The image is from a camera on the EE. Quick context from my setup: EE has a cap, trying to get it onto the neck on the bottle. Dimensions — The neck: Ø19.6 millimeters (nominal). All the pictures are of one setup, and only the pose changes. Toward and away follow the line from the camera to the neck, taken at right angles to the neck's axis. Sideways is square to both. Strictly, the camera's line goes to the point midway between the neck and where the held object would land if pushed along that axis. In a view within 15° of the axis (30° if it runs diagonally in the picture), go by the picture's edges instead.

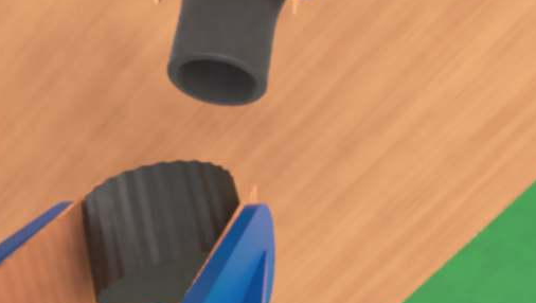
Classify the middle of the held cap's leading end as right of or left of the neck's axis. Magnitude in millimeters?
Left, 6.0 mm
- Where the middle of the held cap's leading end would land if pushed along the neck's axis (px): (185, 80)
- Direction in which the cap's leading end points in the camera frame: [-0.35, -0.86, 0.38]

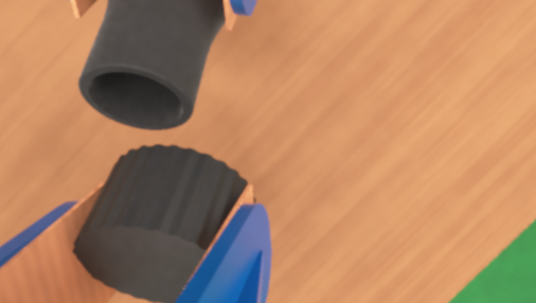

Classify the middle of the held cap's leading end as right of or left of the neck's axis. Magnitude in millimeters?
Right, 12.3 mm

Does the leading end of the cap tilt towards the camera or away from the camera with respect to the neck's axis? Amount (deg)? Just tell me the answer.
Away, 7 degrees
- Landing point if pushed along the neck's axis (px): (199, 135)
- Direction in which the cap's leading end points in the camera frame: [0.06, -0.75, 0.66]

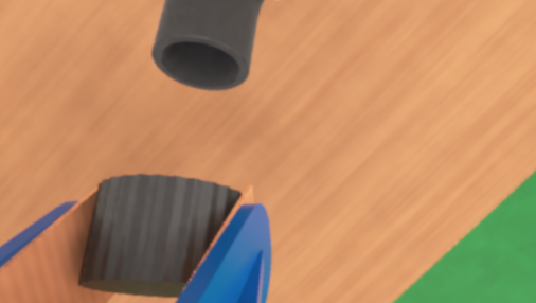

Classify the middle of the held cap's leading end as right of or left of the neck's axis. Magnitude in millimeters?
Right, 0.7 mm

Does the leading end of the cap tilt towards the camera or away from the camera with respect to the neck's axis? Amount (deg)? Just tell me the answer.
Towards, 6 degrees
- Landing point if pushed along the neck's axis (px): (206, 59)
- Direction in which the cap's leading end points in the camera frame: [0.02, -0.94, 0.34]

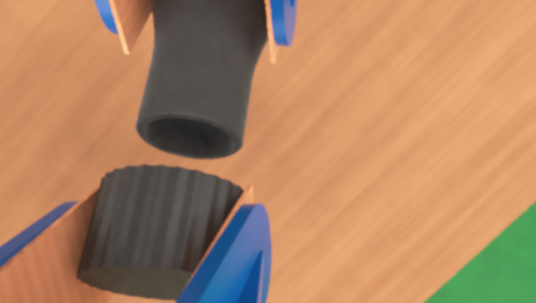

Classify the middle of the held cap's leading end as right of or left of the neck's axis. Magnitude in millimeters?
0.0 mm

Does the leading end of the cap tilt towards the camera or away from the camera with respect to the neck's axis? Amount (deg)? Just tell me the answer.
0 degrees
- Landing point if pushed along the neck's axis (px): (190, 138)
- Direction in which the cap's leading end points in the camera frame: [0.01, -0.90, 0.43]

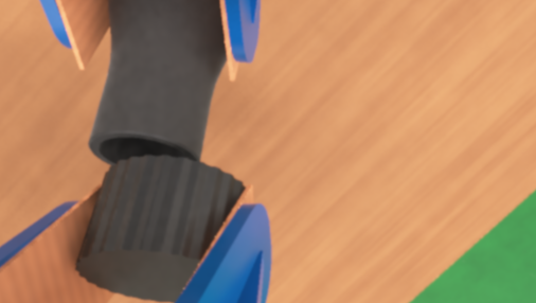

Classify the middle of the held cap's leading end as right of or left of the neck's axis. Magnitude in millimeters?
Right, 7.3 mm

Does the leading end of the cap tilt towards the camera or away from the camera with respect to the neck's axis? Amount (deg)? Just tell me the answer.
Away, 6 degrees
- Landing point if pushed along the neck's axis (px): (187, 159)
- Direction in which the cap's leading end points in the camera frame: [0.01, -0.85, 0.53]

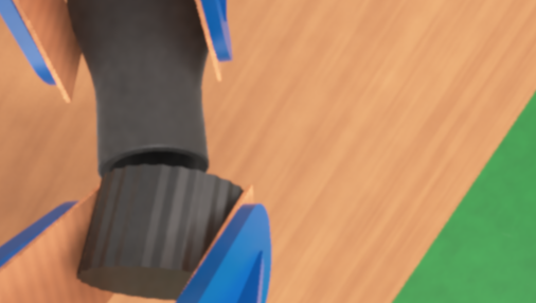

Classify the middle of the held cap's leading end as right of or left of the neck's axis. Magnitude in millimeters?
Right, 3.7 mm
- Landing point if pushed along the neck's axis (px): (176, 160)
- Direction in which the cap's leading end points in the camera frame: [0.01, -0.90, 0.43]

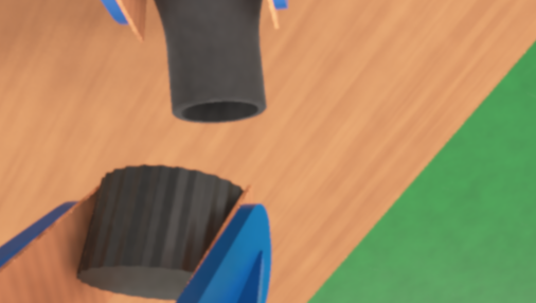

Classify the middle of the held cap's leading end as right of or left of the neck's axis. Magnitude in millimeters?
Left, 9.1 mm

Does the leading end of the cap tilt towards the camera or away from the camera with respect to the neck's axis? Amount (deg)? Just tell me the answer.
Away, 13 degrees
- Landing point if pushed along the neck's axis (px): (171, 95)
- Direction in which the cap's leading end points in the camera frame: [0.01, -0.90, 0.43]

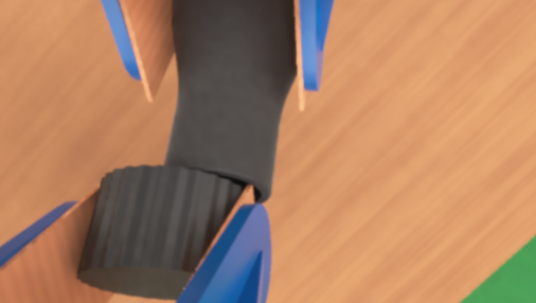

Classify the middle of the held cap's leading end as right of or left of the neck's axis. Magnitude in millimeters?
Left, 6.4 mm

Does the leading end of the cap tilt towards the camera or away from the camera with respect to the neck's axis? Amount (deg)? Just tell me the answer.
0 degrees
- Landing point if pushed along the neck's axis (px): (180, 190)
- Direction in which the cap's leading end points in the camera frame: [0.01, -0.90, 0.43]
